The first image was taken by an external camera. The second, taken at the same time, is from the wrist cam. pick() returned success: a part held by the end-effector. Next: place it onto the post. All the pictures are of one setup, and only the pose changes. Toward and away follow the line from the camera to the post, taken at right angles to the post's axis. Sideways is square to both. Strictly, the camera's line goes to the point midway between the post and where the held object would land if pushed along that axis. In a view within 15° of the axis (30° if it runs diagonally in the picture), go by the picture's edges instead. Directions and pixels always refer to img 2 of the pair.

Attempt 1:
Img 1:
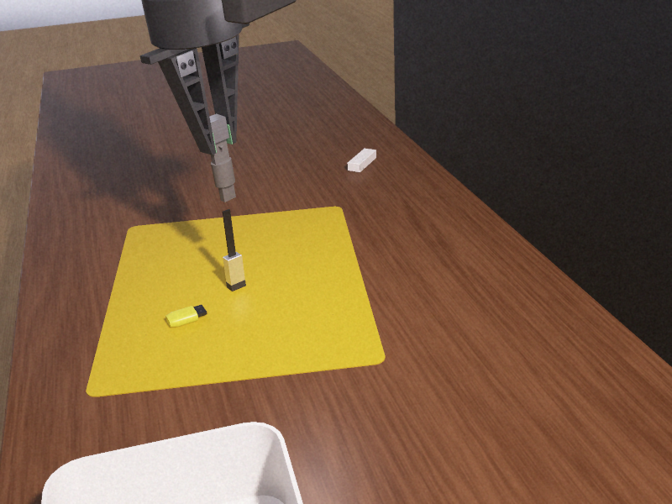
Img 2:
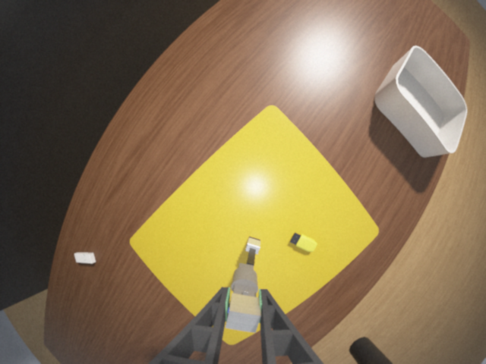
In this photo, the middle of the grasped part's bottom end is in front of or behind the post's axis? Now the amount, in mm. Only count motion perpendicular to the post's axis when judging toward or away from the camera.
In front, 1 mm

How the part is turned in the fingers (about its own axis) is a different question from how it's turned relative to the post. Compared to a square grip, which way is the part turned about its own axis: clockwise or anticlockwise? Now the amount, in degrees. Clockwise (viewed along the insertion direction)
Clockwise, 9°

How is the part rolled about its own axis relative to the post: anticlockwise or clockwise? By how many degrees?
Anticlockwise, 5°

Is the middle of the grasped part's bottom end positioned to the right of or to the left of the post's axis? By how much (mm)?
Left, 4 mm
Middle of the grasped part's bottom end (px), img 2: (245, 267)
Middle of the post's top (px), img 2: (250, 264)

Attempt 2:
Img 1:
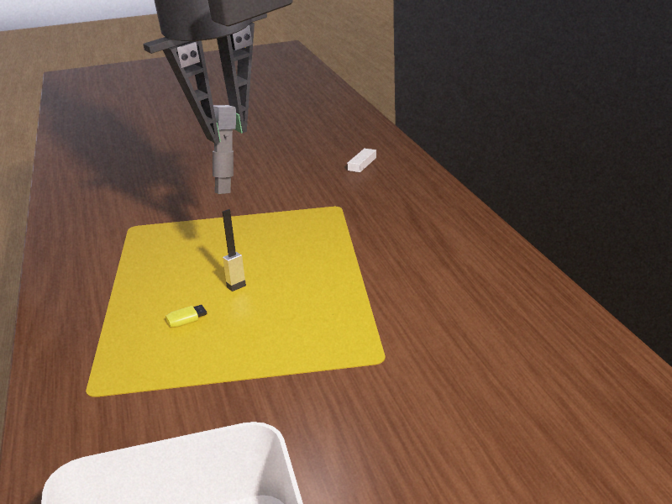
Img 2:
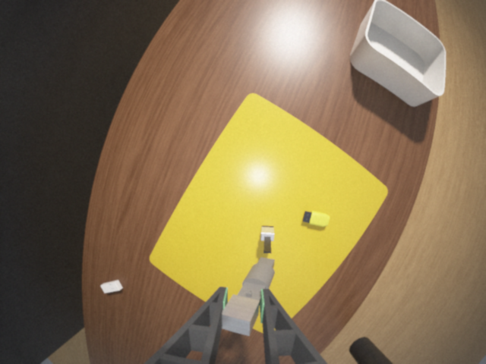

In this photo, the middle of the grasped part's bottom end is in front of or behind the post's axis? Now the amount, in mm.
Behind, 2 mm

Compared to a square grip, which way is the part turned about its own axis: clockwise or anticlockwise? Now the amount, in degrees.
Anticlockwise, 1°

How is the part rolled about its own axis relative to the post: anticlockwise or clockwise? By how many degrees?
0°

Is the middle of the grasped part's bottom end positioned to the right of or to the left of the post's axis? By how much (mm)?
0 mm
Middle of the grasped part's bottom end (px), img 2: (267, 261)
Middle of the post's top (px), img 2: (267, 252)

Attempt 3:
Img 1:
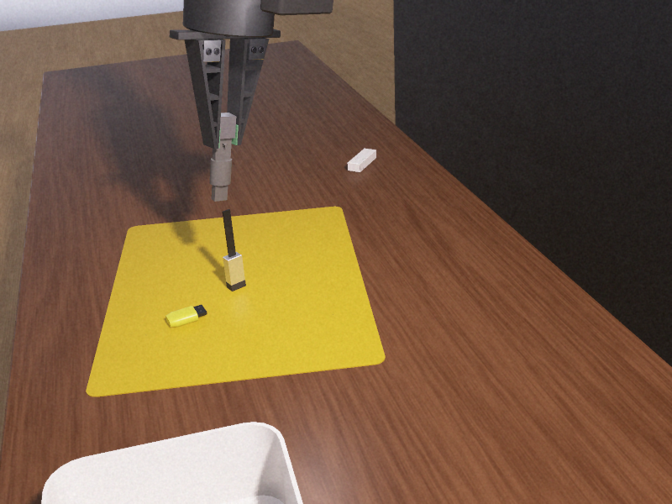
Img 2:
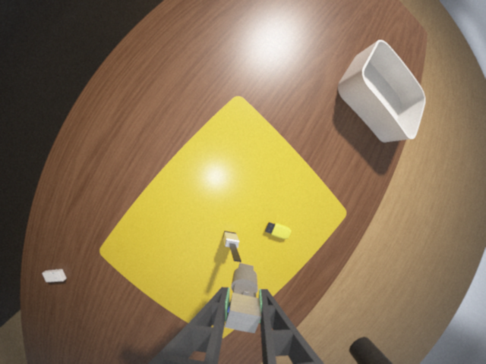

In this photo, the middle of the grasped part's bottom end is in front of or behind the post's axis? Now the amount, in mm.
Behind, 3 mm

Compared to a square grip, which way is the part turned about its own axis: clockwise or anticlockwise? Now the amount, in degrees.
Clockwise, 12°

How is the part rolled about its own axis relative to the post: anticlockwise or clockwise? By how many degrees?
Clockwise, 2°

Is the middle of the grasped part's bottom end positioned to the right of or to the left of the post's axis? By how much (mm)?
Right, 5 mm
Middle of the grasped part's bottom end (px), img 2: (245, 267)
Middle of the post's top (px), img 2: (237, 261)

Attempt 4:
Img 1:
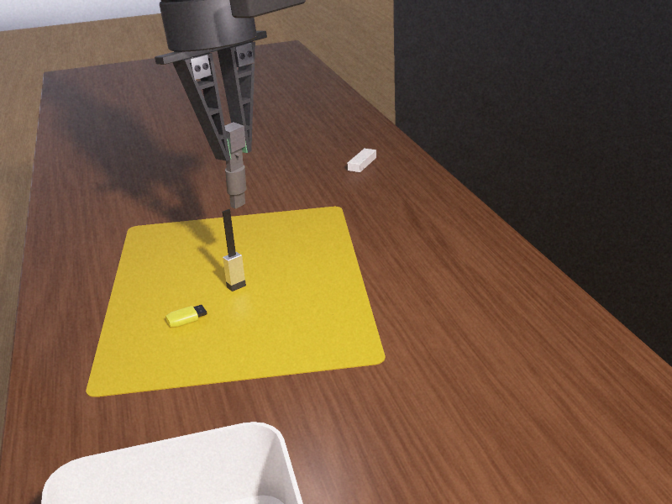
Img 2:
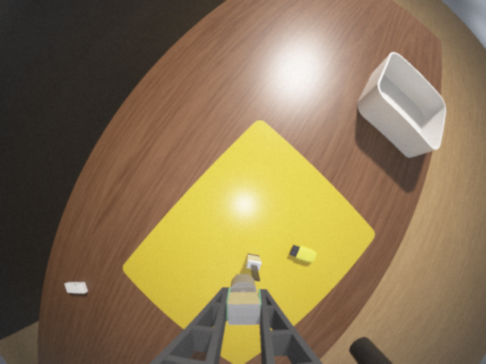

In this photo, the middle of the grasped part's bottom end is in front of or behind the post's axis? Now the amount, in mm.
In front, 4 mm

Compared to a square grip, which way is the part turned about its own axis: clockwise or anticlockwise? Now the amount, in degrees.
Anticlockwise, 3°

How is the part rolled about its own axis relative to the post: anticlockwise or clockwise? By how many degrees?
Anticlockwise, 13°

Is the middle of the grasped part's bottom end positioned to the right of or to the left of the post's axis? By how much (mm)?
Left, 12 mm
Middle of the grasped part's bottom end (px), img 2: (242, 277)
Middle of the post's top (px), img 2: (256, 280)

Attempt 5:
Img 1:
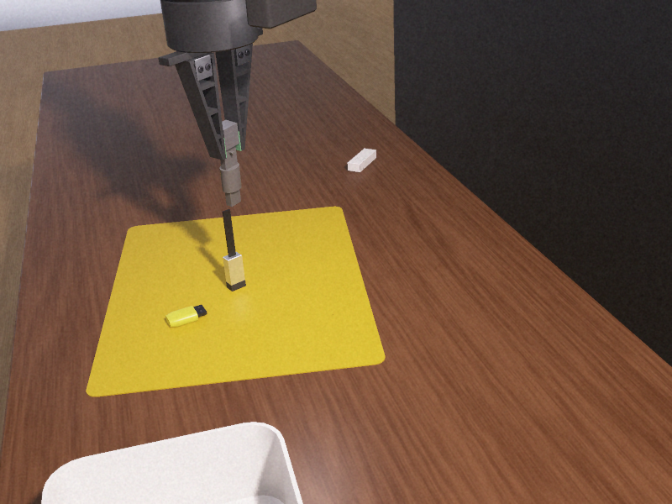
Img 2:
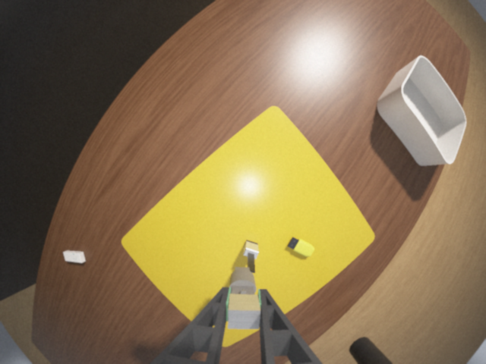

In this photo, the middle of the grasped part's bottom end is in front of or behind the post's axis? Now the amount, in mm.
In front, 3 mm

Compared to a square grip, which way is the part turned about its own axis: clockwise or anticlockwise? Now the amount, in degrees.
0°

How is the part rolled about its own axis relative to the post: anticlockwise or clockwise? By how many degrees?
Anticlockwise, 16°

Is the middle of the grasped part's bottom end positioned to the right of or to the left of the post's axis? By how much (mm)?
Left, 8 mm
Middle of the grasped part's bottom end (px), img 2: (242, 270)
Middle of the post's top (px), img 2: (251, 271)

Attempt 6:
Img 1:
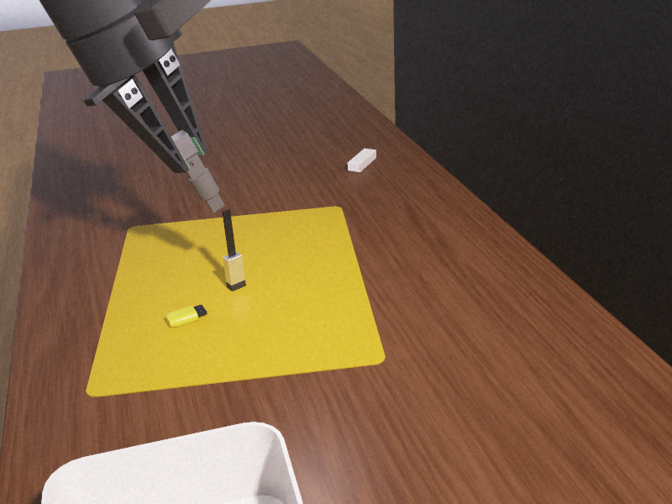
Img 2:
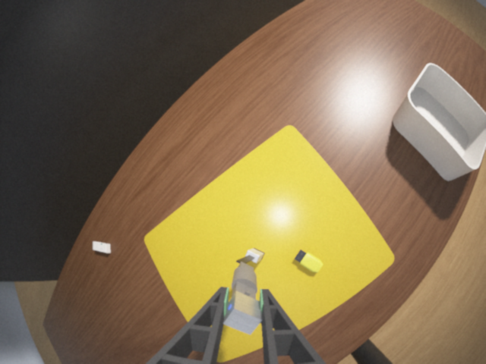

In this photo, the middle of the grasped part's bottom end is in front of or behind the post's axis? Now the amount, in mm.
In front, 4 mm

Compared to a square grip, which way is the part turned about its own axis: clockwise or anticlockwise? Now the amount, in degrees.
Clockwise, 26°

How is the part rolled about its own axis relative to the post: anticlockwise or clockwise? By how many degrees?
Clockwise, 6°

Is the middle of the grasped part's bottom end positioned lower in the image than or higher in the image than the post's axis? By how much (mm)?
Lower, 6 mm
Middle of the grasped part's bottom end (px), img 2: (245, 267)
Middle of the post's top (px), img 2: (239, 262)
